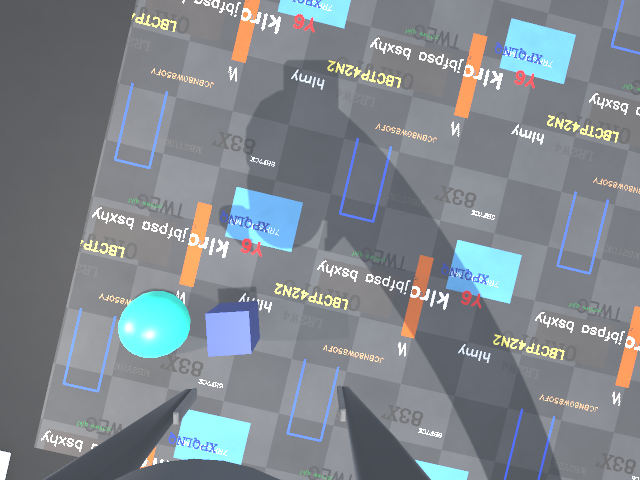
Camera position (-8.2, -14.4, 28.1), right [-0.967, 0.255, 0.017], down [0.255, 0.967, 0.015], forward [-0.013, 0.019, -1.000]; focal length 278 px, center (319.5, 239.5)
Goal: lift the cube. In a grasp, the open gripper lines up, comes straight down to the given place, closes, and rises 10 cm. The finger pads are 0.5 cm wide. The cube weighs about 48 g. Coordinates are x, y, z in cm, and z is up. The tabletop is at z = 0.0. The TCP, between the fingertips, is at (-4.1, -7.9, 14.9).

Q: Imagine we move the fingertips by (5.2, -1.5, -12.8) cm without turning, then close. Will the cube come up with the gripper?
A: Yes

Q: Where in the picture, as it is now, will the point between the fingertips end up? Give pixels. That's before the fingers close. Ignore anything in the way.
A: (233, 313)

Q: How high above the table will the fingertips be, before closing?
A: 2.1 cm
